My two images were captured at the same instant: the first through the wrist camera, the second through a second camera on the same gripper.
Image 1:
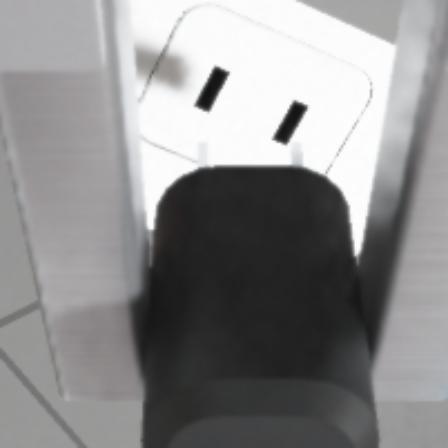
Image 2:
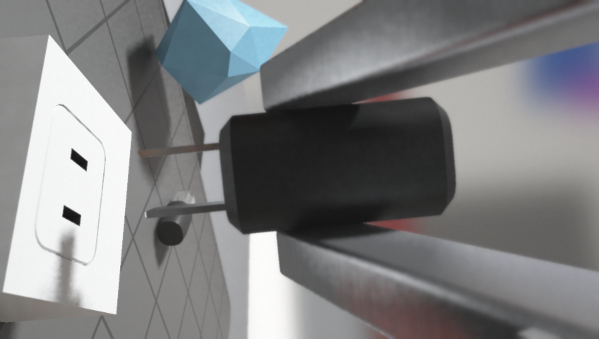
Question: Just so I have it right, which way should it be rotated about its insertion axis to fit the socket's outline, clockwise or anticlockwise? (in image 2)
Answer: Clockwise

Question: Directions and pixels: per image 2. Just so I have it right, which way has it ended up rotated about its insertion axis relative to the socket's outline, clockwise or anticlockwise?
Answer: Anticlockwise

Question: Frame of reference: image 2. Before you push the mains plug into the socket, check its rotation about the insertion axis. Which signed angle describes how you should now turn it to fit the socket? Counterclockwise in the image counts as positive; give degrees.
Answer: -25.0°
